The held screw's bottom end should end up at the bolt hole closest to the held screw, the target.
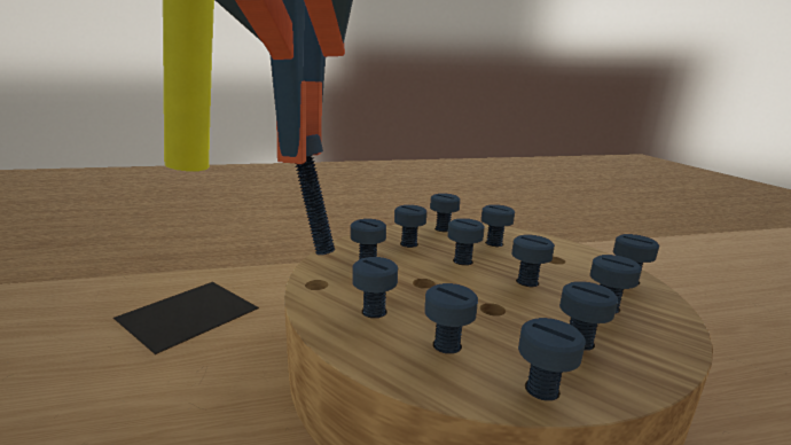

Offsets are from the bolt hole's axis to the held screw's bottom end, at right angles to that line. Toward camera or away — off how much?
7.6 mm away from the camera.
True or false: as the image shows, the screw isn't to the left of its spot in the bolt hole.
True
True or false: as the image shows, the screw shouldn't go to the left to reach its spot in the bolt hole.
False
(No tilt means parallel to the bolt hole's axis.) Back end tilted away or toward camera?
away
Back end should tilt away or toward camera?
toward
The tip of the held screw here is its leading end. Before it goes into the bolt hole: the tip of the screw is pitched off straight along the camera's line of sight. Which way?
Toward the lens
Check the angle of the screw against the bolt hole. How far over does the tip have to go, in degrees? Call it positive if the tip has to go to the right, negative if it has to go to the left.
-11°
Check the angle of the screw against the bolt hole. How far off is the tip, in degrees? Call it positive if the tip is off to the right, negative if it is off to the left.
+11°
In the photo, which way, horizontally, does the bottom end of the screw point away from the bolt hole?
Right
